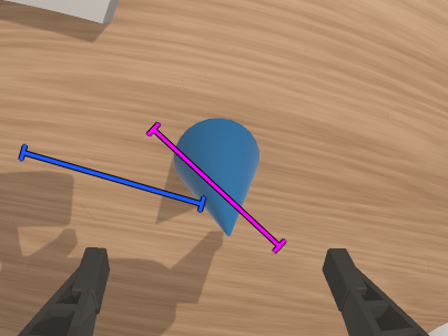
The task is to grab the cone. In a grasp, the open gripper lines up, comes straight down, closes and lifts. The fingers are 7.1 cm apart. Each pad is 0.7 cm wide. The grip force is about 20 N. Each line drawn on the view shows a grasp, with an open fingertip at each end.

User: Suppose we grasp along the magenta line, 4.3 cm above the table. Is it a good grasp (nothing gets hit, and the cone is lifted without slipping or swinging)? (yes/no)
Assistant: yes
